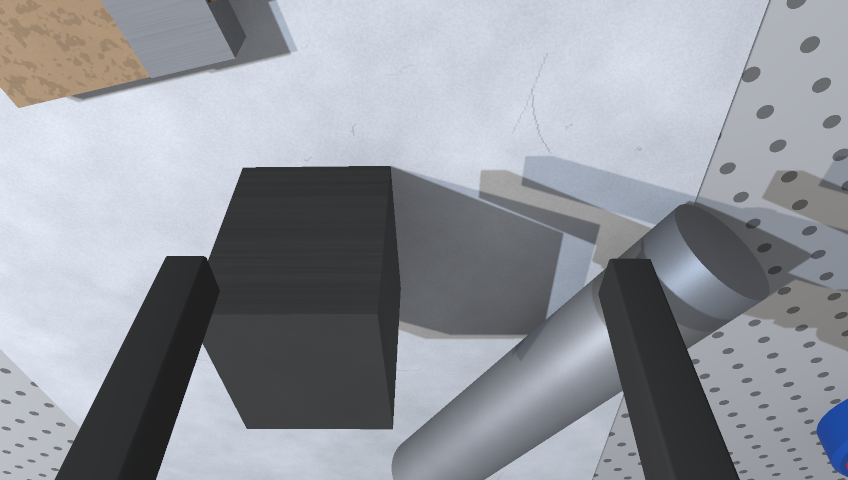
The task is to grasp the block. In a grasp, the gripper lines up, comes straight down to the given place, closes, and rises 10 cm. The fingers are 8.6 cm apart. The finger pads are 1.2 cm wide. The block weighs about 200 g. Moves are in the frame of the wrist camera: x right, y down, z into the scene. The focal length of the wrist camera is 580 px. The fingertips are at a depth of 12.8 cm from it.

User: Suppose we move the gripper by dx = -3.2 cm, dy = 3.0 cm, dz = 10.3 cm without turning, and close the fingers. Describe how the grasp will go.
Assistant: It's held firmly, and lifts cleanly.
